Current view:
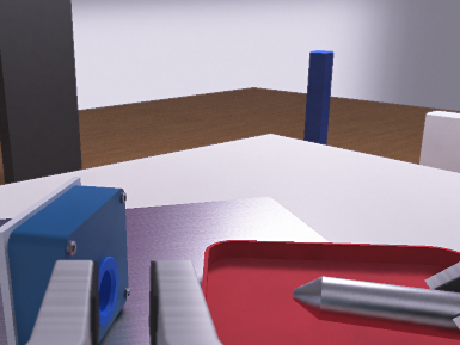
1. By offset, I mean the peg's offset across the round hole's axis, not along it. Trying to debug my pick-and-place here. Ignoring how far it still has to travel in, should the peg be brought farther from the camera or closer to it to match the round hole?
Farther
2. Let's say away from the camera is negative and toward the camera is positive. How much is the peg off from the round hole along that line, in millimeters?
+5.3 mm
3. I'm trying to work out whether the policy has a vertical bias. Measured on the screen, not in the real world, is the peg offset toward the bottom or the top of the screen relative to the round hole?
Top
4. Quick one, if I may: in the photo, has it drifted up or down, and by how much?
Up, 9.3 mm
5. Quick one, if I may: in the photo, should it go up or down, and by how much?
Down, 9.3 mm
